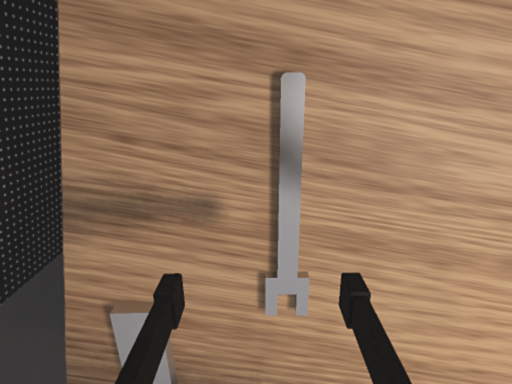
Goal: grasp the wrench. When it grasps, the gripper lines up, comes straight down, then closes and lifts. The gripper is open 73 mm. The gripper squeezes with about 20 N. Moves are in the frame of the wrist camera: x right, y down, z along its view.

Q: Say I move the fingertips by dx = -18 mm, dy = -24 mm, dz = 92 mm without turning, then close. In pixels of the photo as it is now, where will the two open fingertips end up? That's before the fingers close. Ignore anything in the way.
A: [187, 221] and [283, 220]

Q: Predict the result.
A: A finger hits the wrench on the way in.

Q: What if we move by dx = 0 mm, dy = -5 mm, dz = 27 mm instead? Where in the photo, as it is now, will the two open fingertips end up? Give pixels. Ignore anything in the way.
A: [194, 265] and [326, 264]

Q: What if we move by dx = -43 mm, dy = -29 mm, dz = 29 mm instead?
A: [119, 222] and [249, 221]

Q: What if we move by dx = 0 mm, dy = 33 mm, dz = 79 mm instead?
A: [208, 302] and [310, 301]

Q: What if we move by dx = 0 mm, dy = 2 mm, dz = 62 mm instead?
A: [205, 264] and [314, 263]
